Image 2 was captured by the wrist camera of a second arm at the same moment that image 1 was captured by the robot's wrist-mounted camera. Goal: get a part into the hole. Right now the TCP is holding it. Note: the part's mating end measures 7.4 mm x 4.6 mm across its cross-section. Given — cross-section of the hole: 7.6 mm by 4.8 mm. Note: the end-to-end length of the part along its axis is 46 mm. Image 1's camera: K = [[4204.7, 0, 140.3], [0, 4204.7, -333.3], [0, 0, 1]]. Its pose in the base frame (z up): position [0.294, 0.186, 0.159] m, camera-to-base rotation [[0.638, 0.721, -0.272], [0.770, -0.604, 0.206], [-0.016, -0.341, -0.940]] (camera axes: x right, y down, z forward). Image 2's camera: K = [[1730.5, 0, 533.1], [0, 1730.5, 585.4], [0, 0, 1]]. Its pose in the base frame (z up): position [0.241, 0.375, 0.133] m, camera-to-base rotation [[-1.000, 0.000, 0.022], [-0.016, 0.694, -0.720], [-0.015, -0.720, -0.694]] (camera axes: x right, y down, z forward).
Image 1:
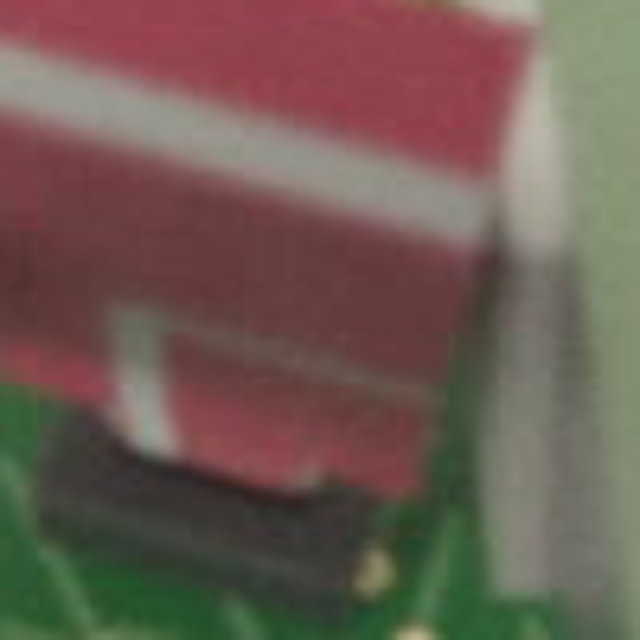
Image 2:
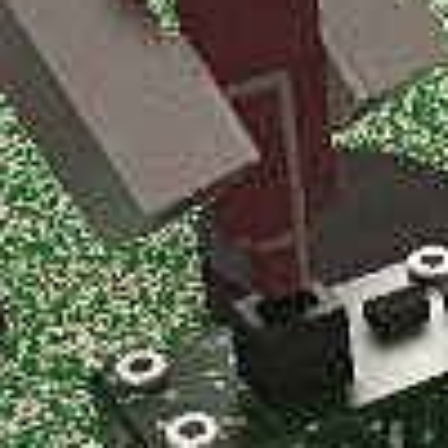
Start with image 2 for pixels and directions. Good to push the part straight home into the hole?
Yes. It's lined up and straight, so slide it straight in.
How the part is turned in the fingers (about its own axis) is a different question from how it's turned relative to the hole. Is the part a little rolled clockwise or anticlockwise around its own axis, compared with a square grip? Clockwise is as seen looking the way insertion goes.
clockwise
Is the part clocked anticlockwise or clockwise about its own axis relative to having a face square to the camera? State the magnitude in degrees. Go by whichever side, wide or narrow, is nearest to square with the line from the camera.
Can't tell exactly from this view: somewhere between 18 deg anticlockwise and 48 deg anticlockwise. I'd look again from closer, or from another side.
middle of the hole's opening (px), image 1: [226, 421]
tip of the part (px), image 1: [228, 405]
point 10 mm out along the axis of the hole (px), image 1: [227, 368]
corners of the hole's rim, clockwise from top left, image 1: [141, 324], [350, 387], [312, 519], [101, 456]
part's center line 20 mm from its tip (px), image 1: [228, 285]
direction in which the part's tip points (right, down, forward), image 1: [0.02, 0.34, 0.94]
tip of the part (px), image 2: [283, 284]
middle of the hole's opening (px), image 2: [286, 304]
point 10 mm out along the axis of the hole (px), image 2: [276, 232]
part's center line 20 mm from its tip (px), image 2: [263, 132]
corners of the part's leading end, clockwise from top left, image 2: [247, 284], [302, 265], [319, 283], [264, 303]
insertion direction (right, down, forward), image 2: [0.01, 0.72, 0.69]
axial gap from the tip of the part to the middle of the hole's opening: 3 mm
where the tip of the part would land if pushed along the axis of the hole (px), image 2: [286, 304]
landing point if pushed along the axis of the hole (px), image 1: [228, 420]
